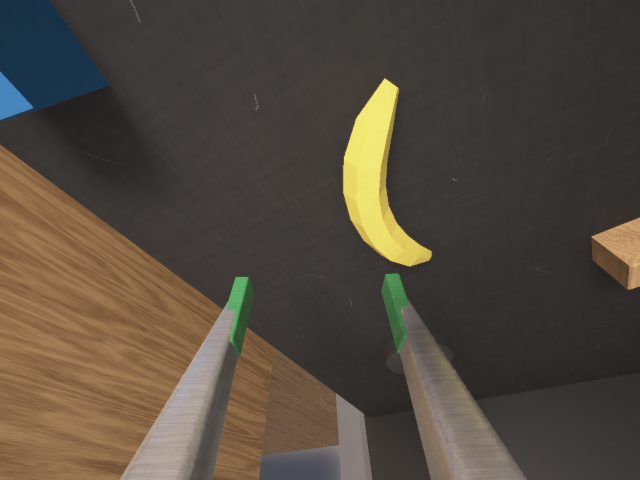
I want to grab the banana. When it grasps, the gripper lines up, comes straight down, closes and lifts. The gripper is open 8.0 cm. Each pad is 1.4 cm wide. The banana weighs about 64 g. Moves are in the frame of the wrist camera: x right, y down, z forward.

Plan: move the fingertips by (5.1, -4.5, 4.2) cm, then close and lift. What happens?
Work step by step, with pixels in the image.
Open fingertips: (332, 217) and (434, 215)
Their height above the table: 0.7 cm
Way in: clear.
The fingers overlap it by 1.8 cm from their tips.
Width at the pads: 4.2 cm
Once gripped, the pads press on it about 5° from head-on.
Weight: about 64 g
Center of mass: (380, 208), 1.1 cm horizontally from the middle of where it's gripped
The pads can hold that.
Answer: It's held firmly, and lifts cleanly.
